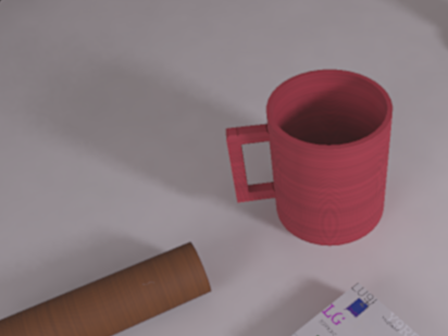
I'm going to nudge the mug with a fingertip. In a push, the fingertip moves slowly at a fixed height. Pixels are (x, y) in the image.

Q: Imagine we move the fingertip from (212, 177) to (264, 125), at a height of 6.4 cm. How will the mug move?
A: It slides, and turns clockwise by about 40° (seen from above).
